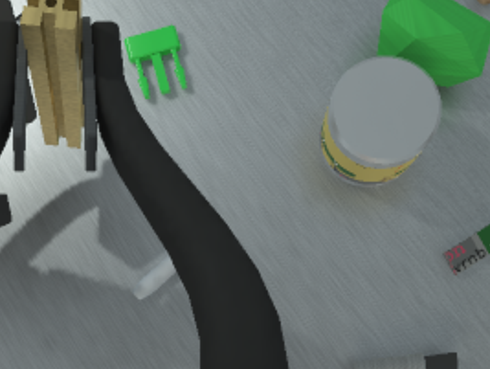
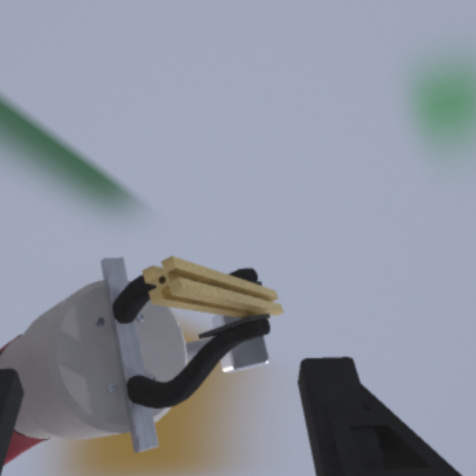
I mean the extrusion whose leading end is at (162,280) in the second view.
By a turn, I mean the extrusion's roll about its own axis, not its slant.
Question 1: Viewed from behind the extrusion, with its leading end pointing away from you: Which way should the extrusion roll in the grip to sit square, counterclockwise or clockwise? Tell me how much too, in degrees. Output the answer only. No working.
counterclockwise, 8°
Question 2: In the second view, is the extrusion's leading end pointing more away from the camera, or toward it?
toward
